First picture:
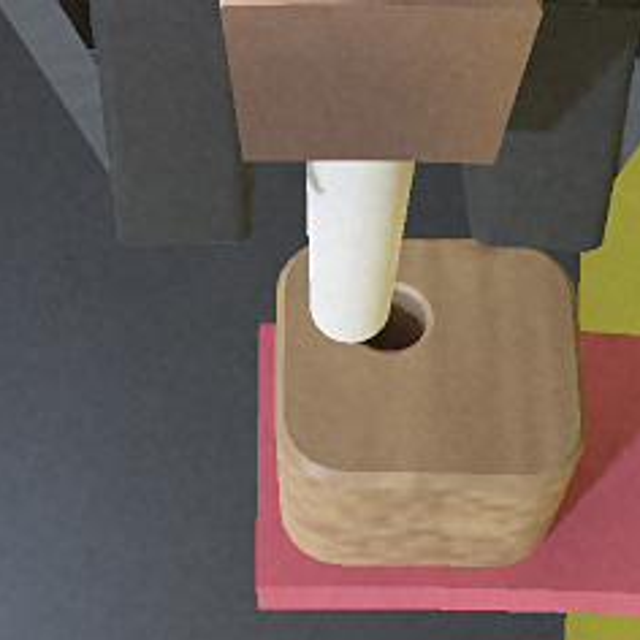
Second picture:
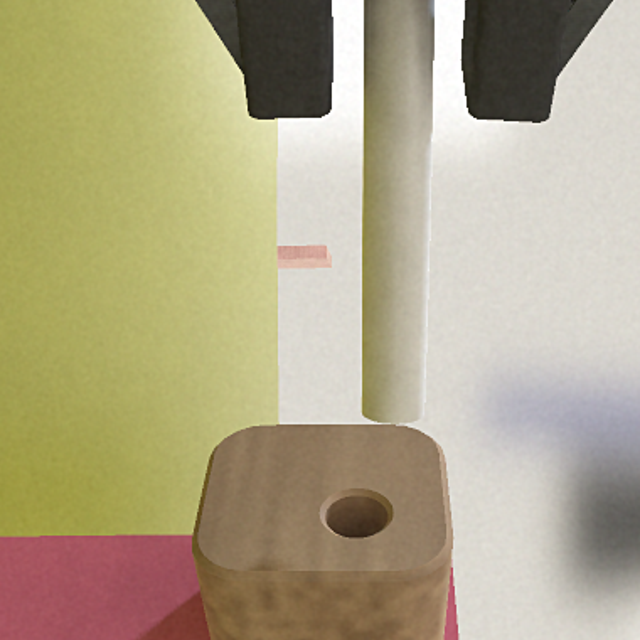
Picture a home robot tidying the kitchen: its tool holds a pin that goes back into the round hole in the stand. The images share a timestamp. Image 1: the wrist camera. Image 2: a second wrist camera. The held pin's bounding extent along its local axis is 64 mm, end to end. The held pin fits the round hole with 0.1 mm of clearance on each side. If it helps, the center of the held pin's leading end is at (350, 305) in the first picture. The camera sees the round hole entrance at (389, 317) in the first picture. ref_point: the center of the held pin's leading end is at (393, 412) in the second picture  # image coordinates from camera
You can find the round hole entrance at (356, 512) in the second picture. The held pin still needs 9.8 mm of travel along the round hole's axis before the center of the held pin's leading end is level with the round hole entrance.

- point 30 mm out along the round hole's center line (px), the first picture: (409, 115)
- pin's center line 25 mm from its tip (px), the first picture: (357, 201)
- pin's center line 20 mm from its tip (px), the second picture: (396, 222)
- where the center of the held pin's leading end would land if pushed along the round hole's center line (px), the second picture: (391, 483)
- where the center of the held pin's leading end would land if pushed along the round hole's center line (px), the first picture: (347, 360)
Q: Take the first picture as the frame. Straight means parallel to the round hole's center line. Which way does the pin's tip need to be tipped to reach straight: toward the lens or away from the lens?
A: Toward the lens, by 14.4°.
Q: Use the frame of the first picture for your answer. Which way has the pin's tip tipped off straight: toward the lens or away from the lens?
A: Away from the lens, by 14.4°.
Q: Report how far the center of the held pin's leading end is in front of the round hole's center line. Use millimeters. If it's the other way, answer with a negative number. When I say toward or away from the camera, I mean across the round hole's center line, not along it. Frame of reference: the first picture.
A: 5.1
